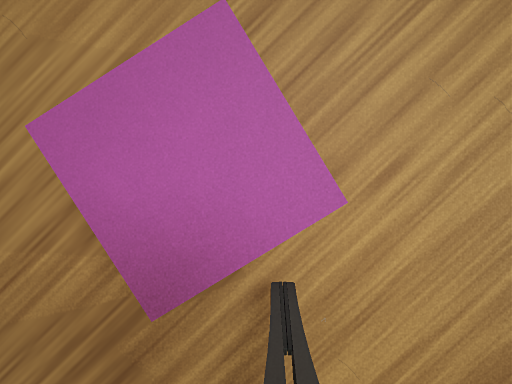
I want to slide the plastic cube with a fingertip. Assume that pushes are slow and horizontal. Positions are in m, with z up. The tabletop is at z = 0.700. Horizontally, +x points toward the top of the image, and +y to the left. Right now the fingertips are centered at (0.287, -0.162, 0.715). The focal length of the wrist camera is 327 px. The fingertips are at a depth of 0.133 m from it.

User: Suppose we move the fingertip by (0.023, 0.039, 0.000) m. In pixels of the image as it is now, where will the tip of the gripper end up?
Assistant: (185, 228)

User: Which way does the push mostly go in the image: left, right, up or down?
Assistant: left

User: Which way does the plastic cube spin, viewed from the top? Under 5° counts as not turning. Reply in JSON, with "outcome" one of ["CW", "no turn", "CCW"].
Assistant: {"outcome": "CW"}

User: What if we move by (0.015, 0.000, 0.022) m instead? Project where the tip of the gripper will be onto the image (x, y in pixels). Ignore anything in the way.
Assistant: (287, 264)

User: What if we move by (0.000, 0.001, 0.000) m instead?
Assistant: (280, 284)
